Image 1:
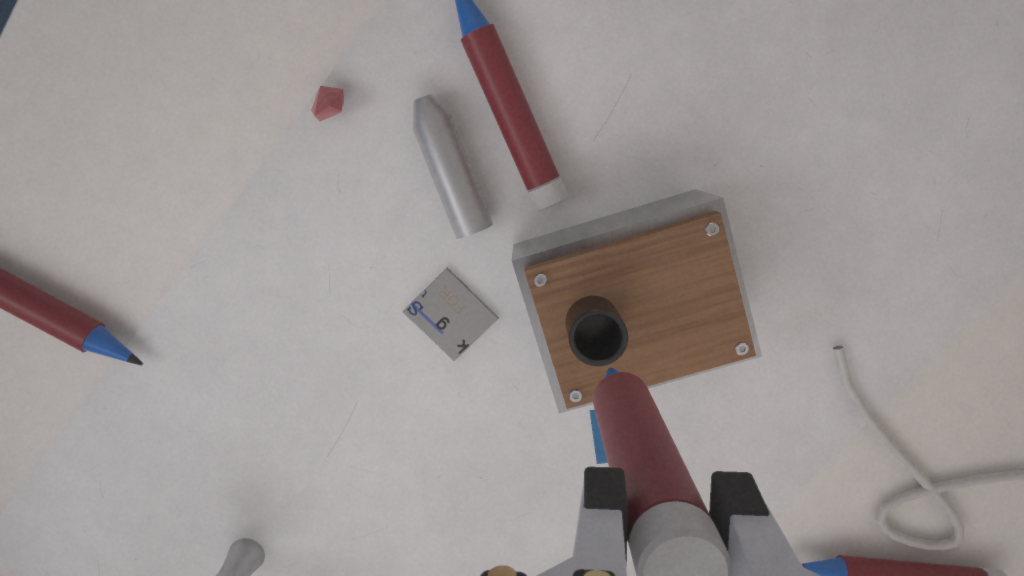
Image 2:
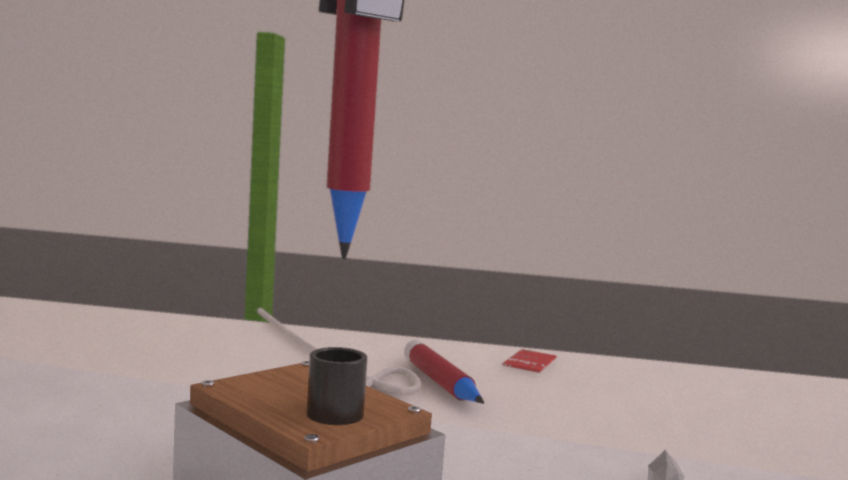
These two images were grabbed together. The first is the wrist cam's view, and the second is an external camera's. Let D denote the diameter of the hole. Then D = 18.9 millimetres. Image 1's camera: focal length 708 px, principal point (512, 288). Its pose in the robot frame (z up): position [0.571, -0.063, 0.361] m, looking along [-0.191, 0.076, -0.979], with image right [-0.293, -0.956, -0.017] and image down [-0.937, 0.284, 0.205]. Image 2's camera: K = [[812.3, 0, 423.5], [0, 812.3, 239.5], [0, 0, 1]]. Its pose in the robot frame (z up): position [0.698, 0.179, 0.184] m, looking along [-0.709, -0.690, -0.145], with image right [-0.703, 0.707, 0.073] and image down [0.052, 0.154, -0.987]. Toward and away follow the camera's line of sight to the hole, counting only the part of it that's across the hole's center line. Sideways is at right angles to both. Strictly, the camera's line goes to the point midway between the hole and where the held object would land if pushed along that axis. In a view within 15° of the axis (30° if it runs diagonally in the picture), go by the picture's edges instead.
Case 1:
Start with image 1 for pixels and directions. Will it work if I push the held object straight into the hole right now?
Yes. It's lined up and straight, so guide it straight in.
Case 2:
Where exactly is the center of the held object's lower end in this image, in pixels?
(610, 369)
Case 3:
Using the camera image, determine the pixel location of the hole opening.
(598, 338)
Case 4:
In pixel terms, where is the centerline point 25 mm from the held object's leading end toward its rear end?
(620, 395)
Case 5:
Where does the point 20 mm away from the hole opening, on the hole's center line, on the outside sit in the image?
(604, 353)
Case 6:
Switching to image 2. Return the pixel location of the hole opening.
(338, 354)
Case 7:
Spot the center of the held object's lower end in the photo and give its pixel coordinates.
(343, 258)
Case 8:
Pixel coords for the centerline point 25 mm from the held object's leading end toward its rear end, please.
(347, 197)
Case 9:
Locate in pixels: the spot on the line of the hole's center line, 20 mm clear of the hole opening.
(341, 307)
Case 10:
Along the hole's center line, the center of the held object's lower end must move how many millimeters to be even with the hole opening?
40 mm
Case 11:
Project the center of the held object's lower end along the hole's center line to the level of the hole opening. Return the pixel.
(338, 354)
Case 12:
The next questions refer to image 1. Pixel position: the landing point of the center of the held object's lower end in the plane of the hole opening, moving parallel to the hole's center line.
(598, 337)
